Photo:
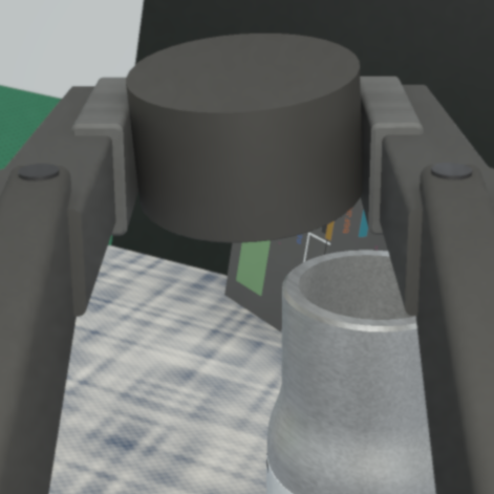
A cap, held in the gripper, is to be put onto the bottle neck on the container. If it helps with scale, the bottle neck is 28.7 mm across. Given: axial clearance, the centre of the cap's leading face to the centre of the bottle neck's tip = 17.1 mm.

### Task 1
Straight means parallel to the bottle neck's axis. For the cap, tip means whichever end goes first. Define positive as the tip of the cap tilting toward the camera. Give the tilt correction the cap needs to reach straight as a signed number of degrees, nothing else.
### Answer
6

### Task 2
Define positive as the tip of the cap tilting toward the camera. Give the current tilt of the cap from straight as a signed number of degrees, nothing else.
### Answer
-6

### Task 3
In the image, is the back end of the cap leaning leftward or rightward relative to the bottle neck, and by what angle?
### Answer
Leftward, 3°

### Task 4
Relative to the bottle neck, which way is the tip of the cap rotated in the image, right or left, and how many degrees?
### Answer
Right, 3 degrees

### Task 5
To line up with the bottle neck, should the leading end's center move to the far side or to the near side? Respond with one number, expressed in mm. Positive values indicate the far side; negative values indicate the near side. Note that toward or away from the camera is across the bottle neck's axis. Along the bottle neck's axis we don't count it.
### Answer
4.4
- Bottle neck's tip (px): (373,285)
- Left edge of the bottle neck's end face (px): (285,283)
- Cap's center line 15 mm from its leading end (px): (244,95)
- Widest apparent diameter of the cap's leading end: 223 px
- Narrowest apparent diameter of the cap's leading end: 97 px
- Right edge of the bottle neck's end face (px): (462,287)
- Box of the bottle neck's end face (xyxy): [286, 250, 463, 325]
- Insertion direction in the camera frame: [0.00, 0.95, 0.30]
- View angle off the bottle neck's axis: 65°
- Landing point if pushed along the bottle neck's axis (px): (251,294)
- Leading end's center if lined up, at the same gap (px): (377,182)
